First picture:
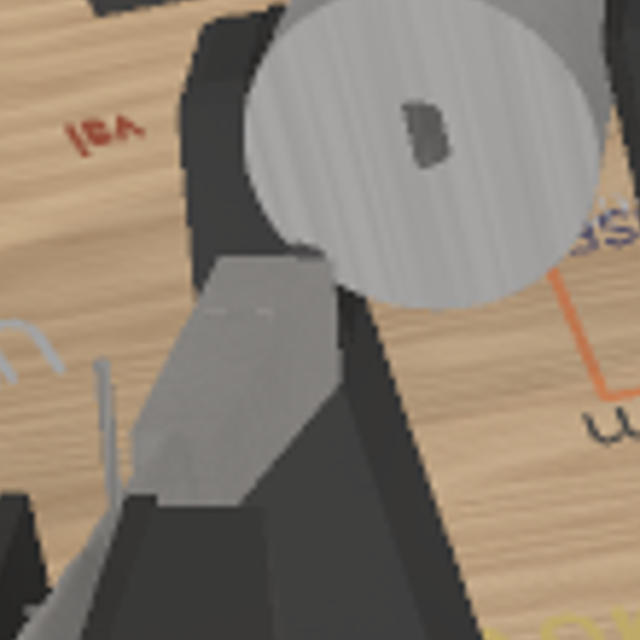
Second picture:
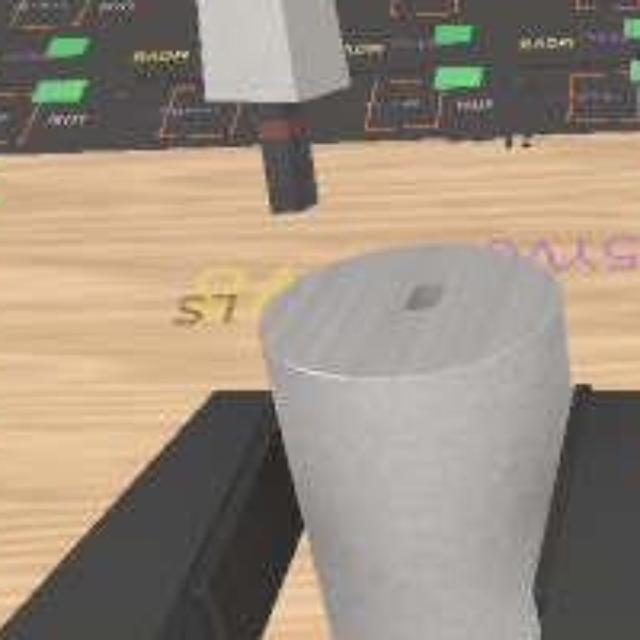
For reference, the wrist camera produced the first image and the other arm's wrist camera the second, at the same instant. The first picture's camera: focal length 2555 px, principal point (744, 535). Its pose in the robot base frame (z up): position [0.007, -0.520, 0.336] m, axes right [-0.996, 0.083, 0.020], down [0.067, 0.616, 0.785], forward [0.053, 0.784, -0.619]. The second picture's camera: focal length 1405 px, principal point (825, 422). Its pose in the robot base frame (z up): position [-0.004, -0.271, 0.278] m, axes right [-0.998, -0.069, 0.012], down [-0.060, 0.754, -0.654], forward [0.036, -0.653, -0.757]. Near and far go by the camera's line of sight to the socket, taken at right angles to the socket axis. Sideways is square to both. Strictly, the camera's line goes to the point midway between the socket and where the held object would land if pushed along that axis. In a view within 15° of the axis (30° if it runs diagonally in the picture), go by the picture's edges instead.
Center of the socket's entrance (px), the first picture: (427, 133)
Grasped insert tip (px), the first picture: (311, 273)
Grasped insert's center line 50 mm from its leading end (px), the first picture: (143, 527)
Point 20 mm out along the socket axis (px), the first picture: (392, 246)
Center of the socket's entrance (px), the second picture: (426, 296)
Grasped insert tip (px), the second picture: (297, 207)
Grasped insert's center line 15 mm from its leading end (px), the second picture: (274, 48)
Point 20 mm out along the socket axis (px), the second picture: (395, 111)
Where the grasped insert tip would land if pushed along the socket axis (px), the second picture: (321, 320)
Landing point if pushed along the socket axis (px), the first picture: (336, 203)
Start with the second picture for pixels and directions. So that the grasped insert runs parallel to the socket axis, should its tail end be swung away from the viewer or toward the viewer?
Toward
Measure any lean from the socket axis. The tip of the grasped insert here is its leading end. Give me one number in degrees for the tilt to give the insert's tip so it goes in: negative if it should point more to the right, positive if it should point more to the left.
-3°
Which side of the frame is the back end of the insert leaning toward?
Right
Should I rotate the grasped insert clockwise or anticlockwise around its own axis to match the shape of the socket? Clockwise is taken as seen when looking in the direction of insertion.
Anticlockwise
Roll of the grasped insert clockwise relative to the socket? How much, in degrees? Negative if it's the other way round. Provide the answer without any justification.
9
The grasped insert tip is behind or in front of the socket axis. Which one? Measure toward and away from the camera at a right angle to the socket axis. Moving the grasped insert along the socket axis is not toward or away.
In front
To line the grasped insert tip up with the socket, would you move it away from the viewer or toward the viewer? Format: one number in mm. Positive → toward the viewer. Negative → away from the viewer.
-2.0
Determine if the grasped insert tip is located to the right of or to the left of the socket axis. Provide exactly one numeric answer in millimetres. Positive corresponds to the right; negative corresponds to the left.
-10.6
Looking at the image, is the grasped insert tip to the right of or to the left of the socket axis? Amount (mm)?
Left, 10.6 mm
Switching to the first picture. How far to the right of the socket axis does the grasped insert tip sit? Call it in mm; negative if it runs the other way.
-5.4
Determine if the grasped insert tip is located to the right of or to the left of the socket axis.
Left
